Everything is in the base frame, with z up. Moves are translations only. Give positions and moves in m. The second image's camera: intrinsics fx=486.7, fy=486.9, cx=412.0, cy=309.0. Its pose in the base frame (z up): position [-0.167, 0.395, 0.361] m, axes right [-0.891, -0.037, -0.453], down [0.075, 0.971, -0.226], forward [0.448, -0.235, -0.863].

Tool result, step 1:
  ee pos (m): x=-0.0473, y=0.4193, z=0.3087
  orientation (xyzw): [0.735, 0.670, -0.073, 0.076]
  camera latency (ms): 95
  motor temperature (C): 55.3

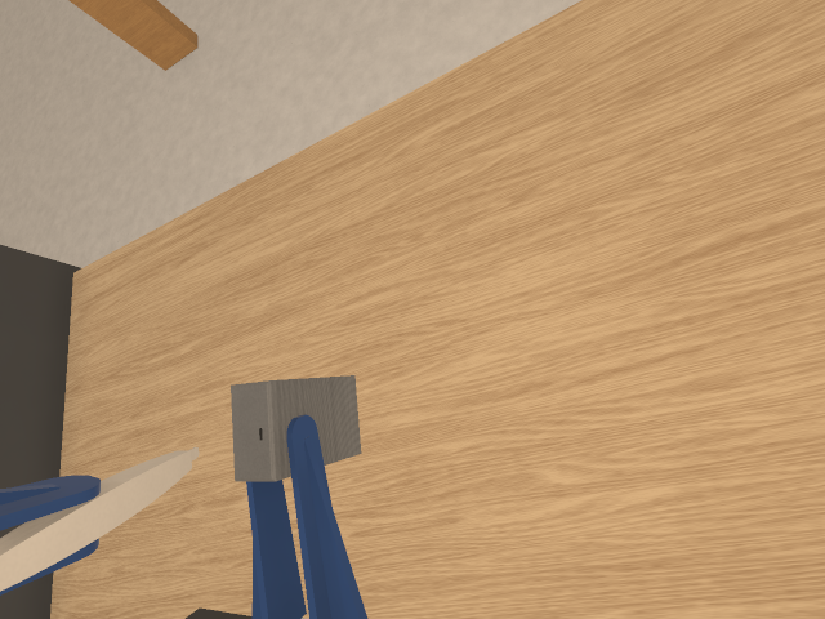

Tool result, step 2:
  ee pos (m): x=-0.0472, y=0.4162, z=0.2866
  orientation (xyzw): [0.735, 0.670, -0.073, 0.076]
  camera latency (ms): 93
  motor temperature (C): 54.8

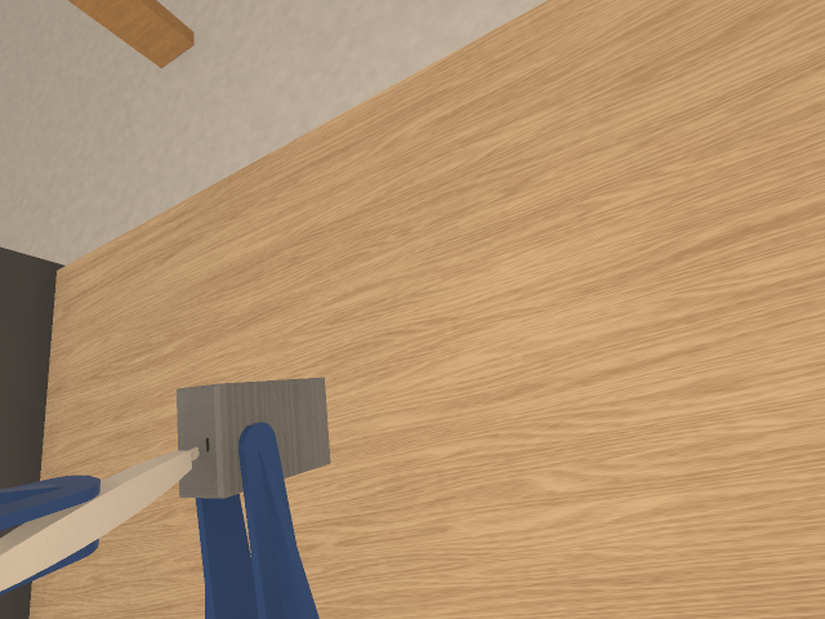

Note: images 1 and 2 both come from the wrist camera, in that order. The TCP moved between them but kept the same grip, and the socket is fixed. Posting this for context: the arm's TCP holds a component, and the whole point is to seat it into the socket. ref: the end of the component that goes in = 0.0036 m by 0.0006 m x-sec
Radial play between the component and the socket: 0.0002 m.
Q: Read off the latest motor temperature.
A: 54.8 C
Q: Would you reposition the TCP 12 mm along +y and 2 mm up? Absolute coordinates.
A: x=-0.0472, y=0.4282, z=0.2886
